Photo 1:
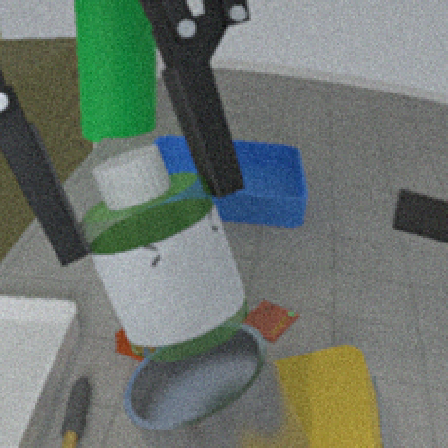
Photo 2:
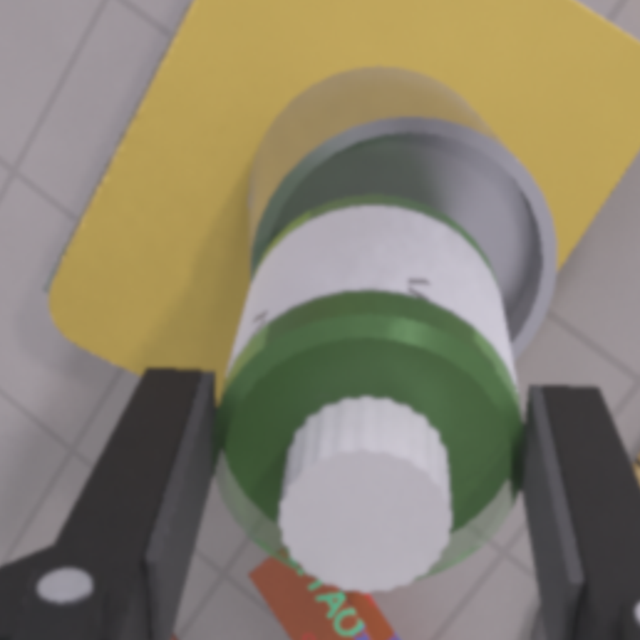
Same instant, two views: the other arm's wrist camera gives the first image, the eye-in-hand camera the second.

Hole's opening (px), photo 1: (192, 371)
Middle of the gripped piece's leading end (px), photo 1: (191, 330)
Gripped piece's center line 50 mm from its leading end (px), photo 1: (134, 184)
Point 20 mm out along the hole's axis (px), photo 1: (166, 324)
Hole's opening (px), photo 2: (404, 271)
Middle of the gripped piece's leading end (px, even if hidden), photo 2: (374, 310)
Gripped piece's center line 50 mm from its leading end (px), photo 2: (366, 483)
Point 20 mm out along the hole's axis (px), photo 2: (421, 315)
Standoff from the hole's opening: 12.3 mm
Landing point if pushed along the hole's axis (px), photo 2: (366, 284)
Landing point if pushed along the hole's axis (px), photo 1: (207, 359)

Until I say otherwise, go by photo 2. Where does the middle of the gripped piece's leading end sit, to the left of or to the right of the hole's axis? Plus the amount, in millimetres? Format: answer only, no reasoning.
Left, 6.5 mm

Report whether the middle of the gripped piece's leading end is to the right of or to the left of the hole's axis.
Left

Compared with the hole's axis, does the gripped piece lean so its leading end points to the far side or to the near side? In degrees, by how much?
Near side, 1°

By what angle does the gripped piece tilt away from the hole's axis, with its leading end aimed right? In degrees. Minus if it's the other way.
8

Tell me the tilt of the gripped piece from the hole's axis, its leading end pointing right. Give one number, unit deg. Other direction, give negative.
8

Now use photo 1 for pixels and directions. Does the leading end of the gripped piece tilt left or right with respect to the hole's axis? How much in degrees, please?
Left, 6°
